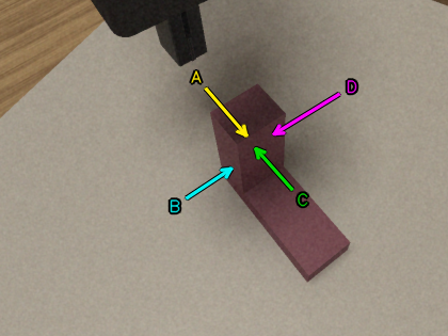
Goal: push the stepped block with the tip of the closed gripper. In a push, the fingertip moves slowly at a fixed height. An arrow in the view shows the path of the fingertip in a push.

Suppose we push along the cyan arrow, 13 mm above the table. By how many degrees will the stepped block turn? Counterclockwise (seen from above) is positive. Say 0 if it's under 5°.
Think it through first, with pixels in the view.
The push goes from (186, 198) to (231, 168).
In the view, it goes mostly right.
The center of mass is at (265, 172). Projected to the push's height, it's at (265, 181).
The push's line passes above the center of mass.
Pushing right, above the center of mass, turns it clockwise.
Answer: -13
